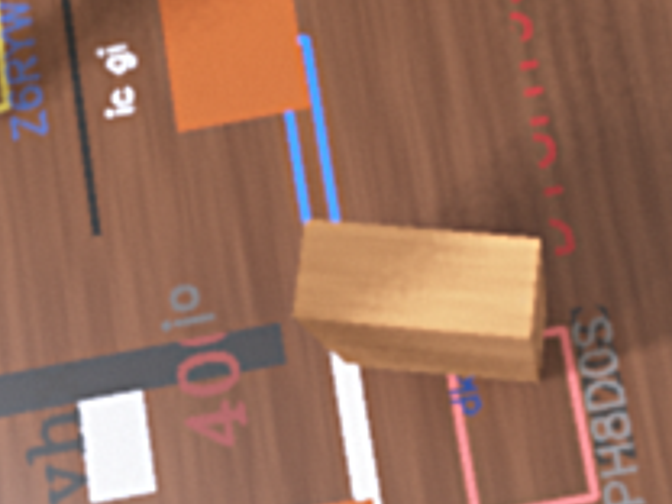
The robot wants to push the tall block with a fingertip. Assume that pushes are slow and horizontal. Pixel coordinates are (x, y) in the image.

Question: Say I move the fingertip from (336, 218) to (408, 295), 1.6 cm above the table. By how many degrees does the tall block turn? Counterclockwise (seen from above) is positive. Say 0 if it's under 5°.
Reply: 28
